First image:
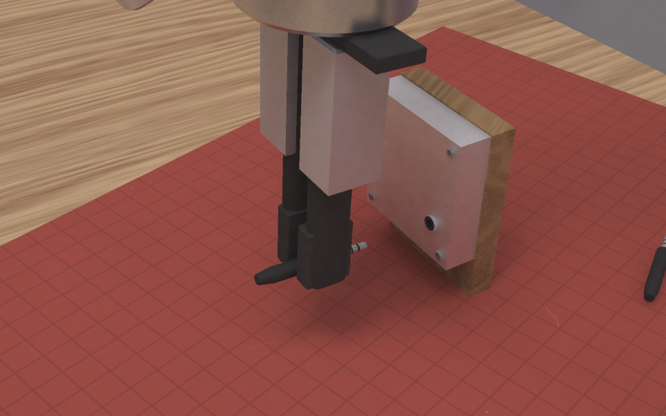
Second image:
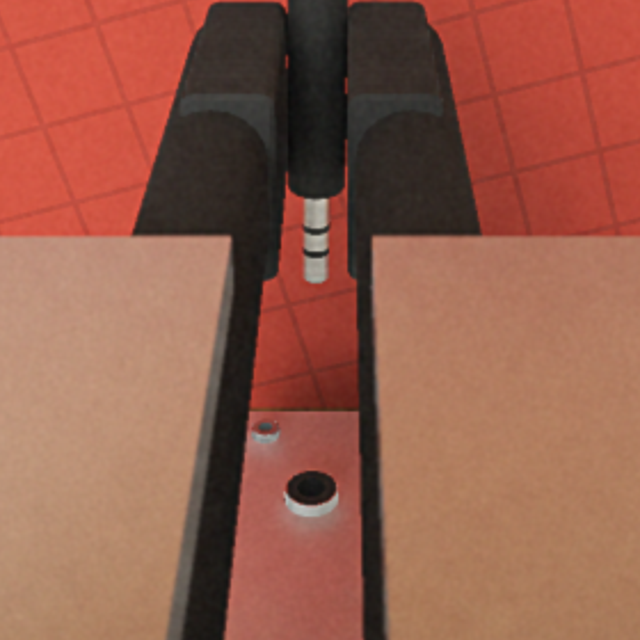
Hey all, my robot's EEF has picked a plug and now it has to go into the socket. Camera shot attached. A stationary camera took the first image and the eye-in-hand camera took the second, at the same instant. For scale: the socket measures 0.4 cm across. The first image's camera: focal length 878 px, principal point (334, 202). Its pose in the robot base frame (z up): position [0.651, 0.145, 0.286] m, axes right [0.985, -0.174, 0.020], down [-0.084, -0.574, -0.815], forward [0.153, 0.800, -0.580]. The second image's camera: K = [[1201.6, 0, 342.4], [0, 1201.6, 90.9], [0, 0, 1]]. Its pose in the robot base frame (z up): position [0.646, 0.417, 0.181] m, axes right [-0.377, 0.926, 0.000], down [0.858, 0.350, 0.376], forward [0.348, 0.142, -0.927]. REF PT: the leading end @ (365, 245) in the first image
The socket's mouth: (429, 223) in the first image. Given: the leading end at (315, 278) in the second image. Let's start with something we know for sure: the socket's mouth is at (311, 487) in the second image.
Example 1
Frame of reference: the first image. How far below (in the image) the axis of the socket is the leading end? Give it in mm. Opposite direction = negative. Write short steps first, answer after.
Leading end at (365, 245), socket at (429, 223)
Gap along the axis ≈ 34.9 mm
Pushed straight in, it lands at (428, 221)
Its miss has a component of 2.5 px toward the top of the picture
Scale that way ≈ 2.16 px/mm
Offset = 2.5 / 2.16 = 1.2 mm
So: -1.2
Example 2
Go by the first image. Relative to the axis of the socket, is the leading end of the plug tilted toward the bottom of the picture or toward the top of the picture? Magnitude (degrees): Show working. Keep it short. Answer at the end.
Leading end at (365, 245)
50 mm back along its center line: (266, 276)
If it were straight, that would be at (267, 282)
The difference has a component of 5.7 px toward the top of the picture
At about 2.39 px/mm, that's 5.7 / 2.39 = 2.4 mm
Its back end leans asin(2.4 / 50) = 3° that way, so its leading end points toward the bottom of the picture
So: down, 3°
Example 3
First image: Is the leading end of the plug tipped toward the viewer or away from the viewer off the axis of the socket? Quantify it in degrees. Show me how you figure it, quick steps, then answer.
If it were straight, the plug would be seen about 63° from end-on
It's seen about 61° from end-on
Its back end leans 63 - 61 = 2° toward the viewer, so its leading end points away from the viewer
So: away, 2°
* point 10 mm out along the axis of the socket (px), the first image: (412, 230)
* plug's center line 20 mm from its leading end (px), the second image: (316, 143)
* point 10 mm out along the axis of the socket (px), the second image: (310, 430)
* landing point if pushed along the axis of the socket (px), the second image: (317, 491)
